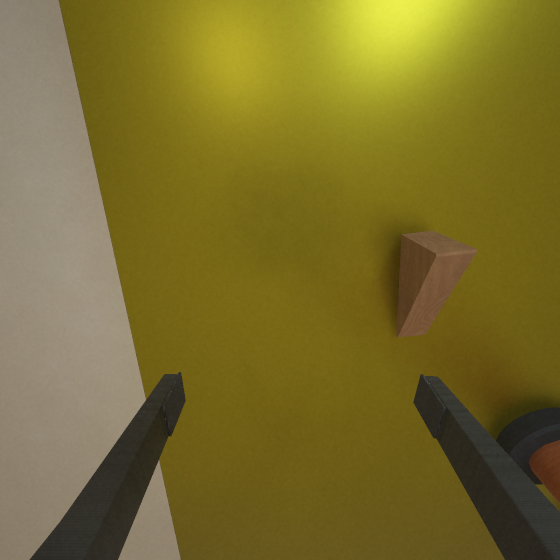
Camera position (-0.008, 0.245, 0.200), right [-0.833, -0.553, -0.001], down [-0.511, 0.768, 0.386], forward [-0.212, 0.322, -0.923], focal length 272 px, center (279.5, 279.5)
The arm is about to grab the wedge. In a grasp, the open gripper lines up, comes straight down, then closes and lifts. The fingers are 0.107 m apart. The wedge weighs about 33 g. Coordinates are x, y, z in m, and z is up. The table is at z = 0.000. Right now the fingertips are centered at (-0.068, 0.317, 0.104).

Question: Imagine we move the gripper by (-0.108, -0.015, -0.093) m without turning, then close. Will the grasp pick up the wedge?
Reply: No

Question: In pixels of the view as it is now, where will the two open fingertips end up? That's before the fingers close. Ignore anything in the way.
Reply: (344, 347) and (472, 348)
